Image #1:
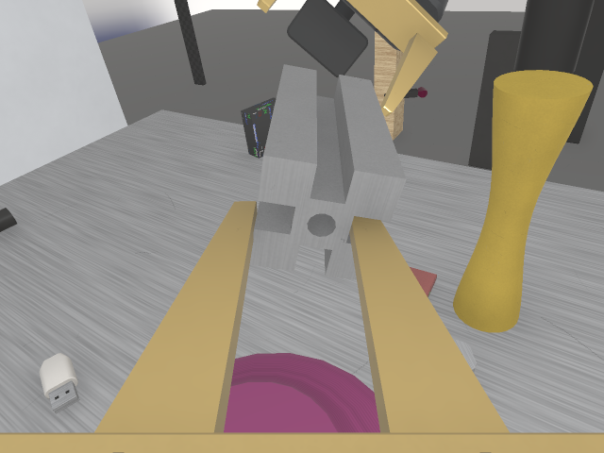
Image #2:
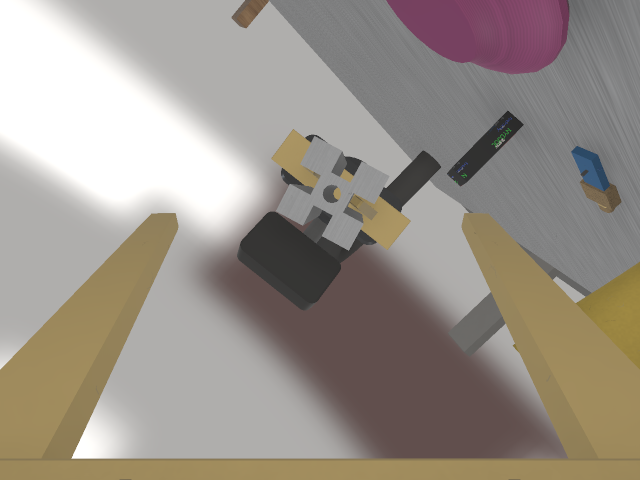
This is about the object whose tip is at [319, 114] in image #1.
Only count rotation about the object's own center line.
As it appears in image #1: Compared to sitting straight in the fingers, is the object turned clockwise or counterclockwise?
clockwise
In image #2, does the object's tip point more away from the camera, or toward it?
toward
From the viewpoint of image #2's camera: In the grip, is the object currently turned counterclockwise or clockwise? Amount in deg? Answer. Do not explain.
counterclockwise, 10°
